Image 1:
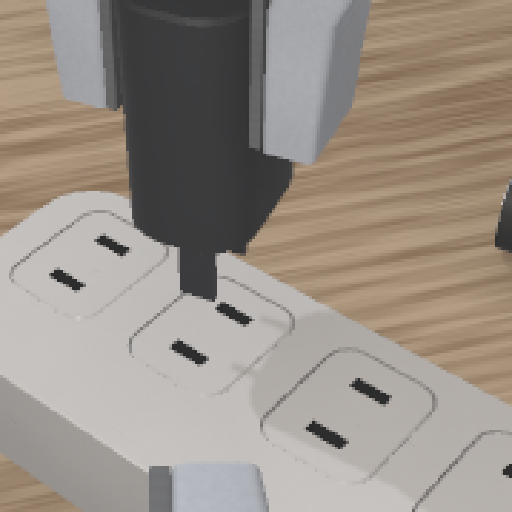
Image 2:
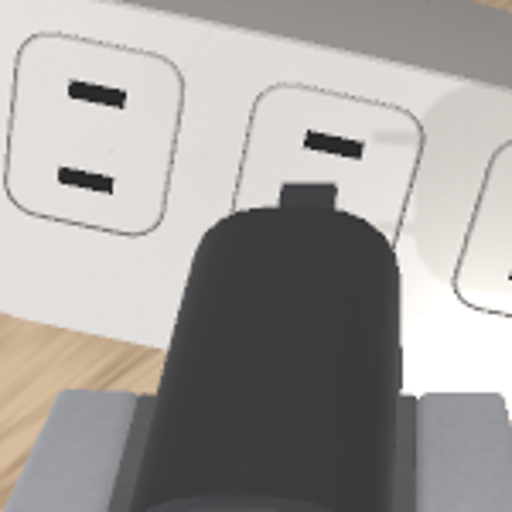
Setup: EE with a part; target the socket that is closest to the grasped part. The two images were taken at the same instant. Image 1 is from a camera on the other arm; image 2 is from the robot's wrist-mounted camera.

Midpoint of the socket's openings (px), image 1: [211, 333]
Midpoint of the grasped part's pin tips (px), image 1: [214, 272]
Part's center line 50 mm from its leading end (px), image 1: [209, 27]
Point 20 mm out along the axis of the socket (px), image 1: [210, 251]
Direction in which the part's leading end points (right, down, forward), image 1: [0.04, 0.70, 0.71]
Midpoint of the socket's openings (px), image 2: [323, 187]
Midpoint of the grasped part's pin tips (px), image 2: [312, 232]
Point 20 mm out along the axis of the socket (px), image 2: [310, 275]
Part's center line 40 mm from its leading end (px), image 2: [279, 462]
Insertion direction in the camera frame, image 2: [0.00, -0.54, 0.84]
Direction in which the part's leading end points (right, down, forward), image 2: [0.01, -0.55, 0.84]
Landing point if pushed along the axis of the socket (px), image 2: [321, 175]
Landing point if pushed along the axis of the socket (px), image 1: [215, 326]

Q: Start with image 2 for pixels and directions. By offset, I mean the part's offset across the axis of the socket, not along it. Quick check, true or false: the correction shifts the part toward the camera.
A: False

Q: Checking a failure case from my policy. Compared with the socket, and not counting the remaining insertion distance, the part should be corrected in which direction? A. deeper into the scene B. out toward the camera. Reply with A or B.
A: A

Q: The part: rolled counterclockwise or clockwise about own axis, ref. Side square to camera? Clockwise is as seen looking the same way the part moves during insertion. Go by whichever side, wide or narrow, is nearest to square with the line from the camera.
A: Counterclockwise

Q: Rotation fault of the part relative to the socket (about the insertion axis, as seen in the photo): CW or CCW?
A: CCW

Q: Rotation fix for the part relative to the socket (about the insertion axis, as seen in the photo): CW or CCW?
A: CW

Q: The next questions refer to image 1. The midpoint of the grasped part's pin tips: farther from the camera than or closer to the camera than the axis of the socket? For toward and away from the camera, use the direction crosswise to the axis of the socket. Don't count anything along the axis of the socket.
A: Farther
